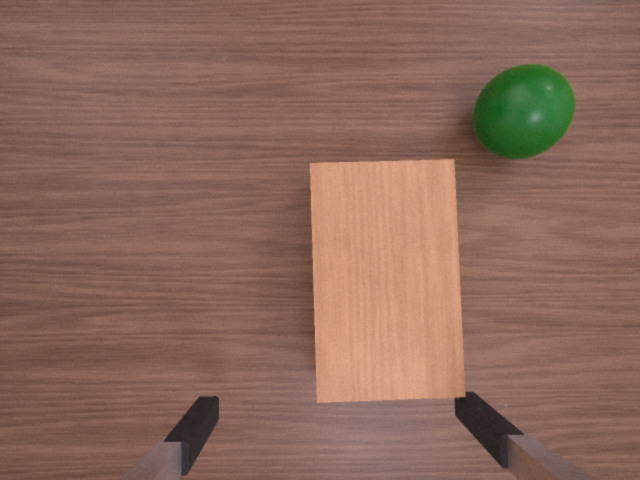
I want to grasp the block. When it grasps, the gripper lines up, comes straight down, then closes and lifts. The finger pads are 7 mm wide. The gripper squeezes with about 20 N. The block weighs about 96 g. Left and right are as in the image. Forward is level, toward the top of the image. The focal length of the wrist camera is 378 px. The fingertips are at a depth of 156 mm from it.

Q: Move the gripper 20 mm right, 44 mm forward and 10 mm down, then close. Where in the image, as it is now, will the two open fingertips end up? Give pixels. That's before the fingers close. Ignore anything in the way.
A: (271, 296) and (488, 294)

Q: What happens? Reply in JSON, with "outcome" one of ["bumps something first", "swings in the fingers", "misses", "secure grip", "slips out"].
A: {"outcome": "secure grip"}

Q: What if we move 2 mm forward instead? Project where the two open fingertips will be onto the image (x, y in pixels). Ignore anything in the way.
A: (219, 402) and (454, 398)
